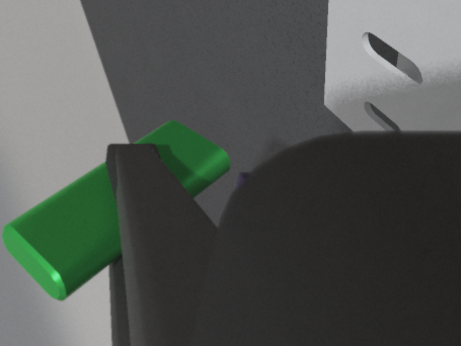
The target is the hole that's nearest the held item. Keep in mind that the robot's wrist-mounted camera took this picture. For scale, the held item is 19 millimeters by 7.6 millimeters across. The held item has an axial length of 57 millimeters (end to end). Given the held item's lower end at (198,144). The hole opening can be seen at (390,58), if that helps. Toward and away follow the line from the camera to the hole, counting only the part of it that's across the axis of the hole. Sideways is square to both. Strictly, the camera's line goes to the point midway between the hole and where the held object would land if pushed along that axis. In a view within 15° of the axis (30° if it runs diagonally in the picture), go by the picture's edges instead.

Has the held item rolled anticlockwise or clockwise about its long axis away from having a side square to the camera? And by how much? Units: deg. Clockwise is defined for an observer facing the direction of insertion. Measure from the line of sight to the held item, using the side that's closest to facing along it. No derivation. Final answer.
30° anticlockwise
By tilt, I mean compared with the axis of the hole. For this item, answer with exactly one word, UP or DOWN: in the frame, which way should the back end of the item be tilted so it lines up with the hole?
UP
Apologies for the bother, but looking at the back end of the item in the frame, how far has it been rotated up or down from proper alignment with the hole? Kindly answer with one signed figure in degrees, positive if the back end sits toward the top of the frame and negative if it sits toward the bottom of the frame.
-9°
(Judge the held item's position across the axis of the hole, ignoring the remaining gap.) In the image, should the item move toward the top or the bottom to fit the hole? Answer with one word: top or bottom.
top
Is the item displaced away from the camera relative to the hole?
No
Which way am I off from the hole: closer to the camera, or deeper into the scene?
Closer to the camera.
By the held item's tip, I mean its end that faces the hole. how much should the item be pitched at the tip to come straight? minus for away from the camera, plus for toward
+30°
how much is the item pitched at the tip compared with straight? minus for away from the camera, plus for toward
-30°
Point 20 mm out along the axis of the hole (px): (320,86)
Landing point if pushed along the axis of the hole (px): (398,65)
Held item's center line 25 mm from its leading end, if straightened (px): (106,180)
